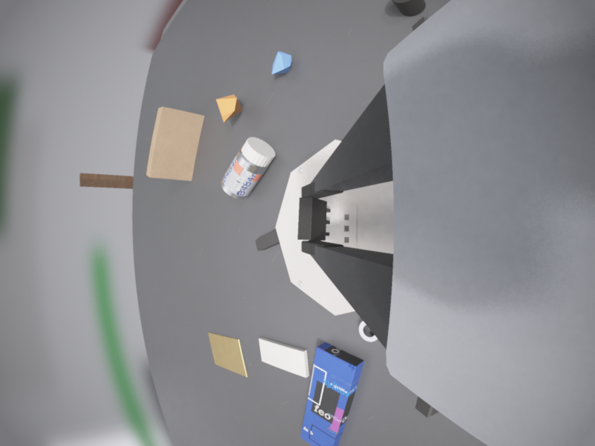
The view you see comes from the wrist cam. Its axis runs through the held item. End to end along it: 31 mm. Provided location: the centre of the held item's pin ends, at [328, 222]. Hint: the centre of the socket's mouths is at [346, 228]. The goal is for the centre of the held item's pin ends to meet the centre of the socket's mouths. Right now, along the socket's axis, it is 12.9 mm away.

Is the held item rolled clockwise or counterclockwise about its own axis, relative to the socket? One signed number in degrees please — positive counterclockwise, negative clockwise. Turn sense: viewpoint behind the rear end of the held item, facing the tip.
0
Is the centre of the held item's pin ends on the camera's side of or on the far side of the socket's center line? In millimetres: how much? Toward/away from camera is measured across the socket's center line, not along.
Far side, 6 mm
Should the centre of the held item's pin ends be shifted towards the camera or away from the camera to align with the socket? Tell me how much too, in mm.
Towards, 6 mm
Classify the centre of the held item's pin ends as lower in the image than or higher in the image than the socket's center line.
Higher
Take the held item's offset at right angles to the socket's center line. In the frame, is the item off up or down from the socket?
up
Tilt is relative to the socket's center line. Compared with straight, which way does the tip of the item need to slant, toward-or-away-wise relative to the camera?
Toward the camera
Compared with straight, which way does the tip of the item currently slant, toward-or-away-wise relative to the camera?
Away from the camera
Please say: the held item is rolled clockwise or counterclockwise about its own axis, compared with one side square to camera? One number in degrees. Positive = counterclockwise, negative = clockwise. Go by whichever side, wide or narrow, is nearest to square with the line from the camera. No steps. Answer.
8
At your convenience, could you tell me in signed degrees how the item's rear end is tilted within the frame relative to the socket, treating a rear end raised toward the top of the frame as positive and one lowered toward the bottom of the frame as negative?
+4°
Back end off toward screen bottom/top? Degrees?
Toward screen top, 4°
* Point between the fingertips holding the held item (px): [310, 219]
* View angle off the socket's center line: 33 degrees
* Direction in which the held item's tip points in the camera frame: [0.55, 0.07, 0.83]
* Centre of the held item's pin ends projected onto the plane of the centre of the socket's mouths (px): [339, 222]
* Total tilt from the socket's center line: 11 degrees
